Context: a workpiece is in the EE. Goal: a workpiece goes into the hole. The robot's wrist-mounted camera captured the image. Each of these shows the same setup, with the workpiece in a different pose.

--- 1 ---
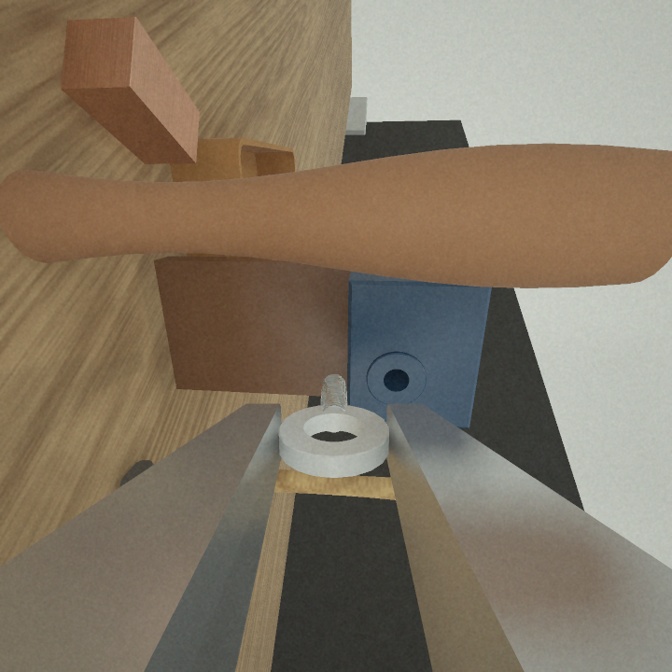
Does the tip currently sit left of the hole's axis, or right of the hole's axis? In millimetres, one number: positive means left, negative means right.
21.0
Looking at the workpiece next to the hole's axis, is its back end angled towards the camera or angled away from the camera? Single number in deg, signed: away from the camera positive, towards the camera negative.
-8.3
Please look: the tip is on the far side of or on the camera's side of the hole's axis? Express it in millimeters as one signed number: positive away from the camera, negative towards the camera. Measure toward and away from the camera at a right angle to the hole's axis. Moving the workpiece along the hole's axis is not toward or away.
-0.4
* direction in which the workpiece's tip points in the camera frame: [0.00, -0.22, 0.98]

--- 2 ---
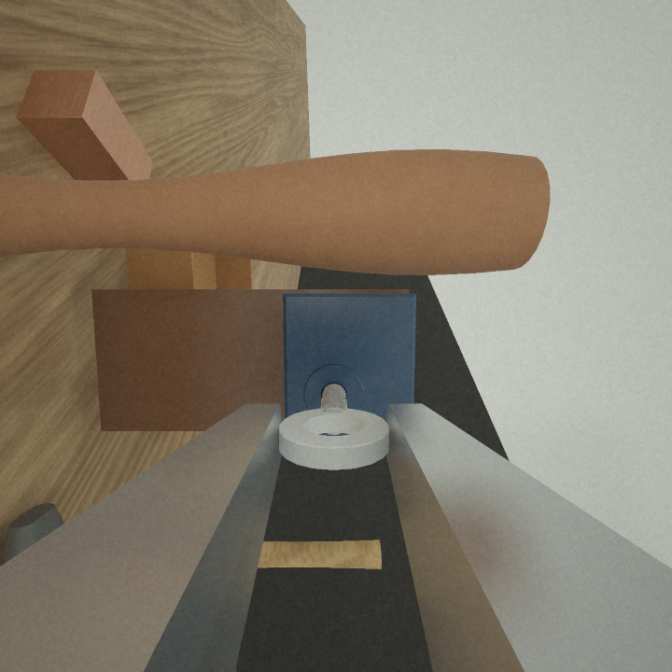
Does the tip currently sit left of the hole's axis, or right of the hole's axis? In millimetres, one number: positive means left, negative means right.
0.0
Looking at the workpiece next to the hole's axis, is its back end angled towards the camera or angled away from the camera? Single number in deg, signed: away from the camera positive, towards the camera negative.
0.2
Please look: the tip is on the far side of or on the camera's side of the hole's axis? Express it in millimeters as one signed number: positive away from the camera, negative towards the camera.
-0.1
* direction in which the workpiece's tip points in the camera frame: [0.00, -0.10, 0.99]

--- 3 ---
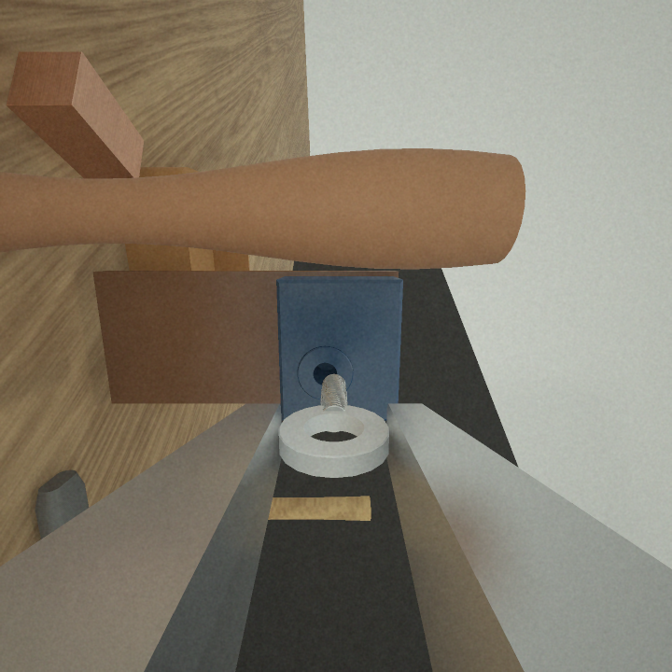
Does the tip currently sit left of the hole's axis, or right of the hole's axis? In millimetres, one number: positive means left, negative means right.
-3.2
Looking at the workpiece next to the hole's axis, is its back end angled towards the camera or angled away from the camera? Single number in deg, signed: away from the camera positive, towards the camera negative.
0.0
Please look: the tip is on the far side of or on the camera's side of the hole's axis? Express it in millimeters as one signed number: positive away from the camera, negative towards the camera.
-0.2
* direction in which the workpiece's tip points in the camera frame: [0.00, -0.22, 0.98]

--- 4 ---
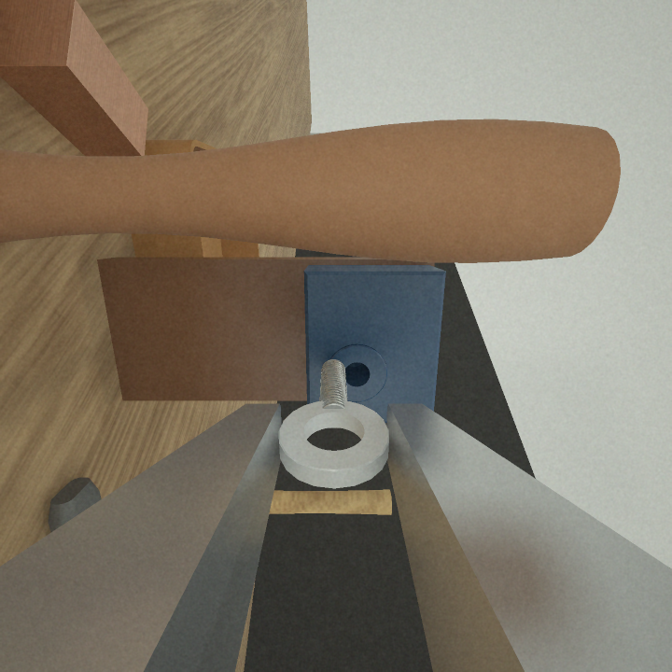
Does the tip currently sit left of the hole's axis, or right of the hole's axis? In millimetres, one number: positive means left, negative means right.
7.7
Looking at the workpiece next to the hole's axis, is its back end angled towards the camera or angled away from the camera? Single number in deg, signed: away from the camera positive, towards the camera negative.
6.4
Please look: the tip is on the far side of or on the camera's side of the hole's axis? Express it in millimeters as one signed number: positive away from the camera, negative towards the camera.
-2.8
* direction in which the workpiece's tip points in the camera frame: [-0.01, -0.38, 0.92]

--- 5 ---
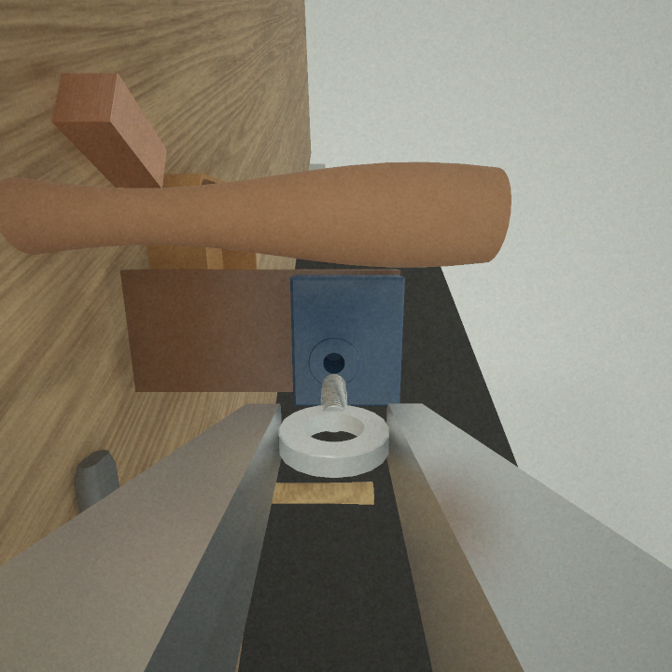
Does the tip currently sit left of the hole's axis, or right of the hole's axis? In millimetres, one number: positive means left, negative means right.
0.0
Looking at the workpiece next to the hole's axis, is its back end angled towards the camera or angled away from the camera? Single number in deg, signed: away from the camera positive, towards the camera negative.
0.0
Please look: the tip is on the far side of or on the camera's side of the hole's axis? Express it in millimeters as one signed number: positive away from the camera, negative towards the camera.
0.0
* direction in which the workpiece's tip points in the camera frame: [0.00, -0.22, 0.98]

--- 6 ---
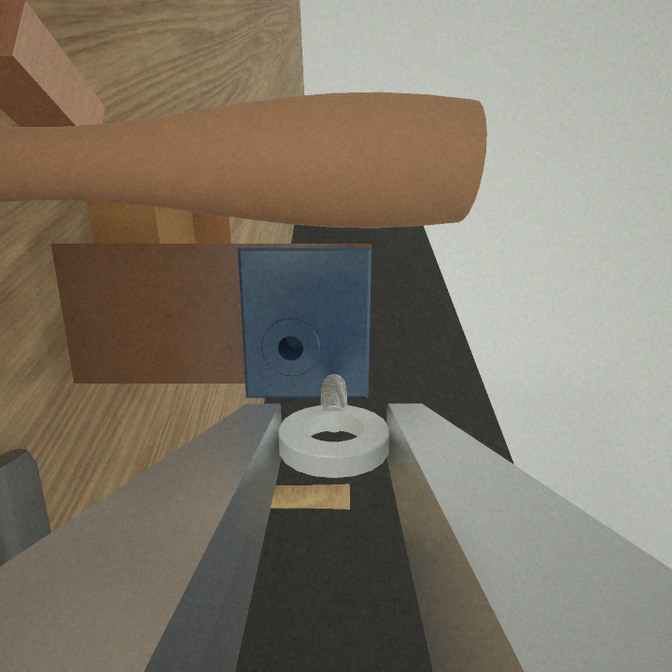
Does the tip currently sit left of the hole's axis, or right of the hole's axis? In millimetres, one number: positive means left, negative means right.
-16.9
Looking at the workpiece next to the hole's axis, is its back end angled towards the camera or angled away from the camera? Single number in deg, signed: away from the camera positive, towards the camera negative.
0.0
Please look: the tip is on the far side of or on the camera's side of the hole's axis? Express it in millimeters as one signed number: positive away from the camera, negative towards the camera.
7.5
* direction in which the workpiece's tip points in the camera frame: [0.00, -0.22, 0.98]

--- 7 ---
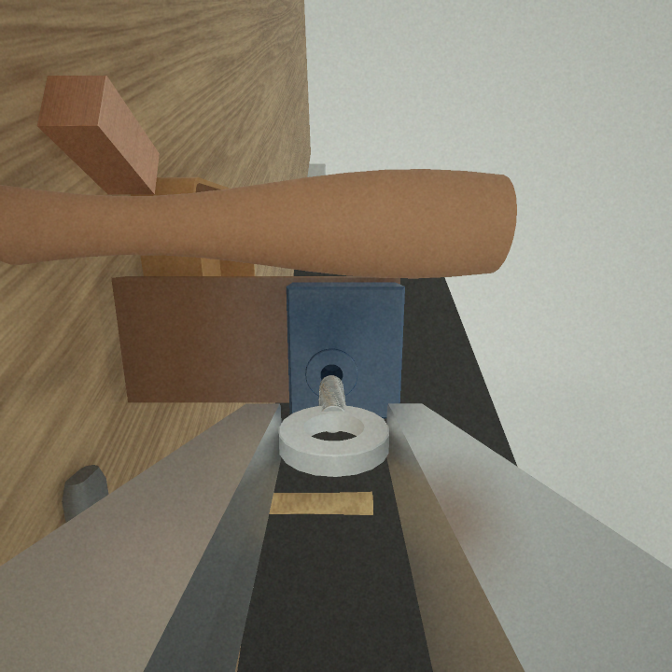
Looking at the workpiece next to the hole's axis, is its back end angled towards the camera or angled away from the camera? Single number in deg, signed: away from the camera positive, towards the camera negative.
-1.0
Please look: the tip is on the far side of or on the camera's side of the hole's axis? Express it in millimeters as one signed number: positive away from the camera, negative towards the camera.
-2.6
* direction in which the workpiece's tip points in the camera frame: [-0.03, -0.20, 0.98]

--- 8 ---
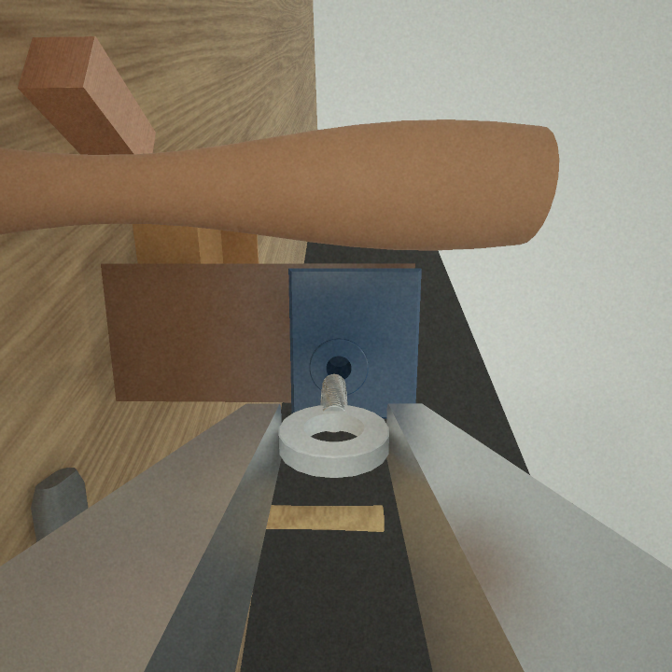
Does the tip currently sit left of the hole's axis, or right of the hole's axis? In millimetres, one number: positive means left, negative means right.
1.4
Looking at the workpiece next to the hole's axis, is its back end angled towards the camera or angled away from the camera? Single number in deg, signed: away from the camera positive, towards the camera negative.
2.3
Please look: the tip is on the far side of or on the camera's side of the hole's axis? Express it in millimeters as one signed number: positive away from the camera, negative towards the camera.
4.4
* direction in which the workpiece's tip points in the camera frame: [0.00, -0.22, 0.98]
